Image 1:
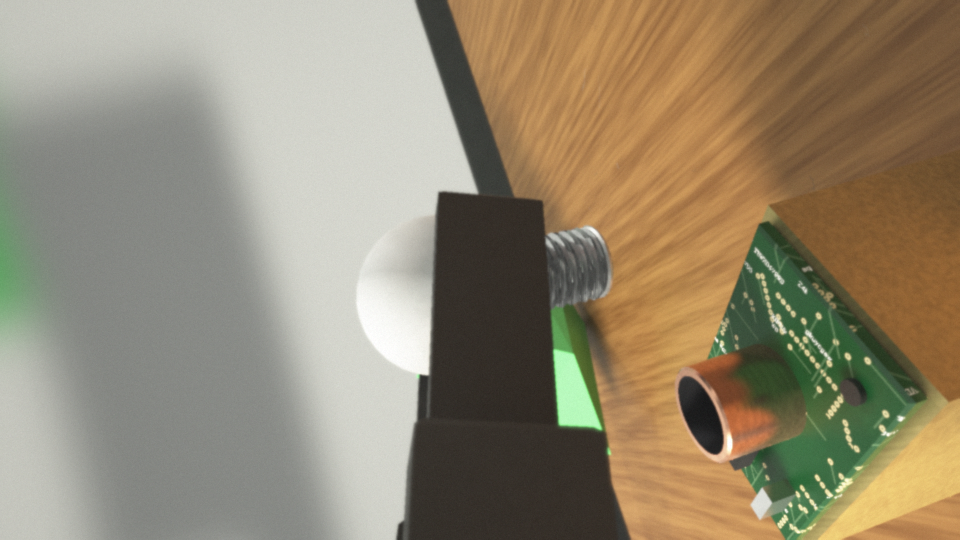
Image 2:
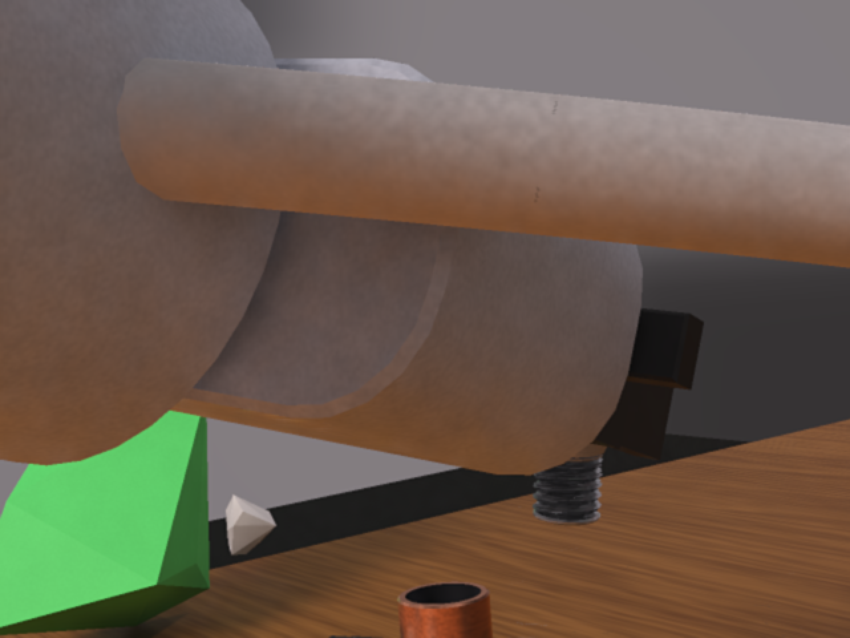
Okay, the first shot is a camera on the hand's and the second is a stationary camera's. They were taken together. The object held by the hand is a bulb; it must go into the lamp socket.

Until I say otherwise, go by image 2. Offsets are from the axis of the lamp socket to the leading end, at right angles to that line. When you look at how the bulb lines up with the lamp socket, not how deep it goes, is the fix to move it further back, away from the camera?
No
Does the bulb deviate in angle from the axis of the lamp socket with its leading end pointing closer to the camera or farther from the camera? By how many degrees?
farther, 4 deg
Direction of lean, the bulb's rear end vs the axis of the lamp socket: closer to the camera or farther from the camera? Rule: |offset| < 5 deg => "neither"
neither
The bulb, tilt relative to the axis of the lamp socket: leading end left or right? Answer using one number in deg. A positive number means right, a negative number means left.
-7
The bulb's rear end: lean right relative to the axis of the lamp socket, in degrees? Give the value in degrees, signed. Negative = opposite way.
7
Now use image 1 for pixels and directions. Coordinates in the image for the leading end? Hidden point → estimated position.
x=596, y=261
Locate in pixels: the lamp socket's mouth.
x=699, y=415
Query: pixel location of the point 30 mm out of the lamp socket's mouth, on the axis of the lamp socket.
x=544, y=468
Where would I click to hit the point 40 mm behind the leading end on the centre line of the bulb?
x=385, y=306
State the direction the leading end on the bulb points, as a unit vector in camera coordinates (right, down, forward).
[0.94, -0.19, 0.28]
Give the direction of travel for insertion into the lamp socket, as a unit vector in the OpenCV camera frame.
[0.95, -0.27, 0.17]
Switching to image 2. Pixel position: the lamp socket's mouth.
x=443, y=593
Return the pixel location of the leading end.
x=566, y=516
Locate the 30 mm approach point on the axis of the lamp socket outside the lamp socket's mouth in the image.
x=430, y=437
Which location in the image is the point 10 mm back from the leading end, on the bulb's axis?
x=568, y=468
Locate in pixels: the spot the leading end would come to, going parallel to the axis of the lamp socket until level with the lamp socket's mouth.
x=569, y=559
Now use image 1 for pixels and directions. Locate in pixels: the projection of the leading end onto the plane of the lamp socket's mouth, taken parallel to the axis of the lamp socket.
x=639, y=249
